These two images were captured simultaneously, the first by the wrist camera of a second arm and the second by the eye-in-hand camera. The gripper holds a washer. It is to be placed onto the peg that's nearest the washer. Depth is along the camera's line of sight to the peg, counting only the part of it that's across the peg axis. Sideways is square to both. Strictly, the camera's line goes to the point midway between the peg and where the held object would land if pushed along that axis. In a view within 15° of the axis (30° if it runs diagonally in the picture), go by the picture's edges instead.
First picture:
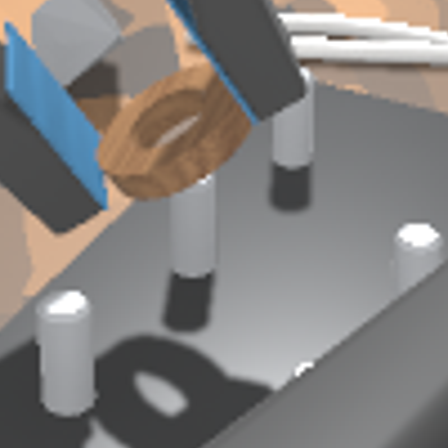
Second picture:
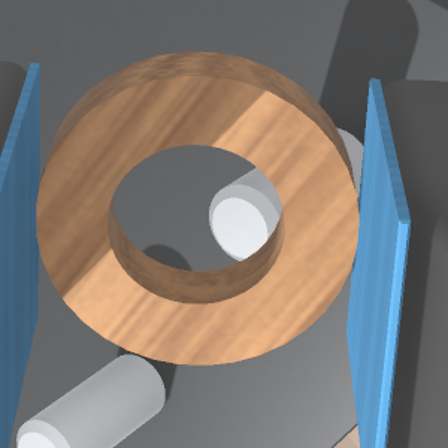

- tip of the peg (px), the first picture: (192, 174)
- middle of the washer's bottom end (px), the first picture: (186, 143)
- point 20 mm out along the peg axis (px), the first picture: (191, 67)
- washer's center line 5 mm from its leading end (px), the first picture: (169, 121)
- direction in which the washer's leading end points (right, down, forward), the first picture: [0.41, 0.69, 0.60]
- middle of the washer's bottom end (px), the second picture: (197, 195)
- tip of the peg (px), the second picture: (239, 228)
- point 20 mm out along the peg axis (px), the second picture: (110, 313)
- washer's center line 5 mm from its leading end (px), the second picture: (195, 222)
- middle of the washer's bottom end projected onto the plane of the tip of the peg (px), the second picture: (260, 156)
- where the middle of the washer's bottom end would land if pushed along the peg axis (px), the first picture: (187, 198)
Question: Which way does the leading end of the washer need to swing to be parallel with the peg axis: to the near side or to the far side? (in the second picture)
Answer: near side
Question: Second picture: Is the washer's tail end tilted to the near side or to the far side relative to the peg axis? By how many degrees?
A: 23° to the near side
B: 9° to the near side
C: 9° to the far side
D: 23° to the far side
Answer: A
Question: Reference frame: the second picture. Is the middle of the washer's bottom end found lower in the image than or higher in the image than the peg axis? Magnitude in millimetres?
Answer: 4.3 mm higher
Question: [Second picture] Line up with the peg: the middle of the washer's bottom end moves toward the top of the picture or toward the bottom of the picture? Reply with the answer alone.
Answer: down
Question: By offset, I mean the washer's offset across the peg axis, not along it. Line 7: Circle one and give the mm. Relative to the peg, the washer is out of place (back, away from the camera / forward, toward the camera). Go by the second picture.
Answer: Forward, toward the camera, 6.3 mm
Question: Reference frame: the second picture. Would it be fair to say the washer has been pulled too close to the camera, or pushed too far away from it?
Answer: pulled
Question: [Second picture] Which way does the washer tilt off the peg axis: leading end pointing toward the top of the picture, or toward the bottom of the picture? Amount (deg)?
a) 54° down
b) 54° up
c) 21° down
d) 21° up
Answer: d
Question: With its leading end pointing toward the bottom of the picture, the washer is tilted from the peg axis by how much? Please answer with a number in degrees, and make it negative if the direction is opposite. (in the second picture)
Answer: -21
